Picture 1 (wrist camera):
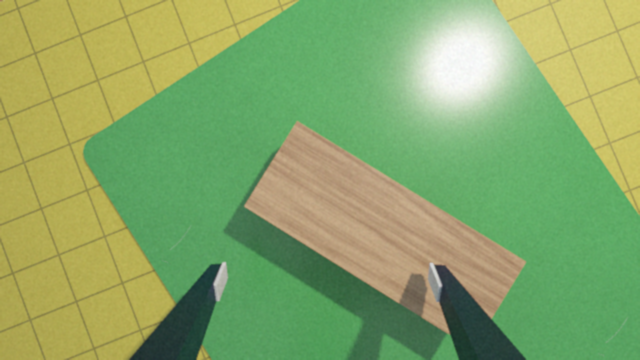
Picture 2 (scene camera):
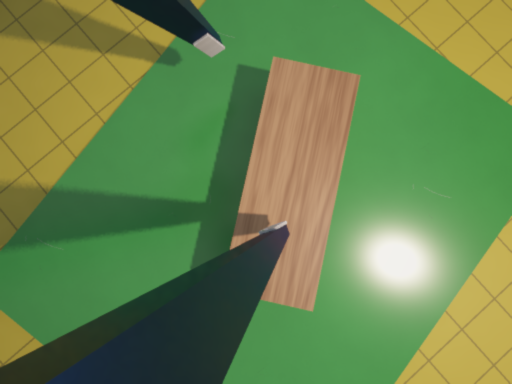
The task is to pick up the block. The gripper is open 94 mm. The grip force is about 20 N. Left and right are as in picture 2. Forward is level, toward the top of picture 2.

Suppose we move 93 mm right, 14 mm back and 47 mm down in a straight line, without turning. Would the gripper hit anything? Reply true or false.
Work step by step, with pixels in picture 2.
Path of the gripper's tip: [247, 136] to [387, 175]
Height above the table: 43 mm to -3 mm
After 21 mm, a finger hits the block at [304, 231].
Answer: true
